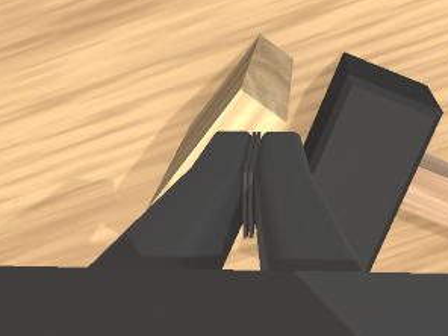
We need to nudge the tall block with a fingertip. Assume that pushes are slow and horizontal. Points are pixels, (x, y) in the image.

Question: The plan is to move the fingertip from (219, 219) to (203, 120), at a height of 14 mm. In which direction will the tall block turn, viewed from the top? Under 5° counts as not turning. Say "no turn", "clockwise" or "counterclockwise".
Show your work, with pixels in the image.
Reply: In the image, it goes mostly up.
The center of mass is at (230, 124). Projected to the push's height, it's at (237, 102).
The push's line passes left of the center of mass.
Pushing up, left of the center of mass, turns it clockwise.
Answer: clockwise
